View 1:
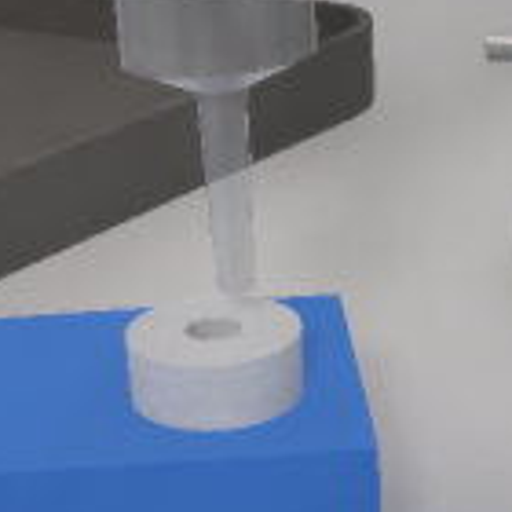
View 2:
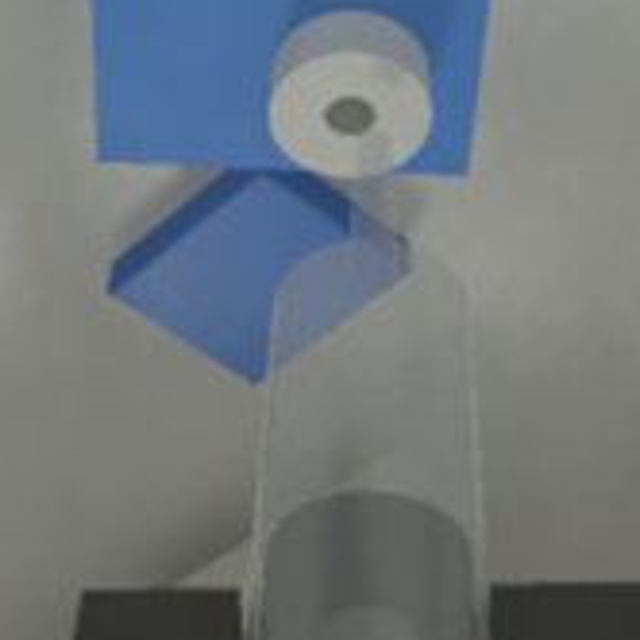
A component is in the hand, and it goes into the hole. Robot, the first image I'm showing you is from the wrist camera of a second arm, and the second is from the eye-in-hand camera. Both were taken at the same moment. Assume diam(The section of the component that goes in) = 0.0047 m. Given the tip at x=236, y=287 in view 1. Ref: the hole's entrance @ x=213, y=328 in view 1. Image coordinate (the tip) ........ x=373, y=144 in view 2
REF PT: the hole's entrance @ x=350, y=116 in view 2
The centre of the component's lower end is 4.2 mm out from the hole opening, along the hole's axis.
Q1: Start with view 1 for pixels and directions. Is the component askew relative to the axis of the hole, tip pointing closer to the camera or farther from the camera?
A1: closer
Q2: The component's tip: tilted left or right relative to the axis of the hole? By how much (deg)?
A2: 1° right
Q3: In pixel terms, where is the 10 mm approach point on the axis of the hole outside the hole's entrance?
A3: x=207, y=233
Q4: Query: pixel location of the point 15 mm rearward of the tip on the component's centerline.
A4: x=224, y=137
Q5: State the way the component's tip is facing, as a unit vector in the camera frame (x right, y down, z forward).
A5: [0.10, 0.89, 0.44]
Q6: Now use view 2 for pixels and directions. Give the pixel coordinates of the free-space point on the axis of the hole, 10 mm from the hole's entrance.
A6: x=349, y=184
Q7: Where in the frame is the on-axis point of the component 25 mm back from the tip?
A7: x=371, y=332
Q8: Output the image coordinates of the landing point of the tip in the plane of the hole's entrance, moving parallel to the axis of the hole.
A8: x=373, y=116
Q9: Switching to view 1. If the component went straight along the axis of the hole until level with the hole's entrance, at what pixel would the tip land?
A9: x=238, y=326
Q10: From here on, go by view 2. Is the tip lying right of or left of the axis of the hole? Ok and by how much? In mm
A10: 2.5 mm right
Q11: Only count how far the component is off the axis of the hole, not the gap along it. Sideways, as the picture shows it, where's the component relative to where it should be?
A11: Too far right
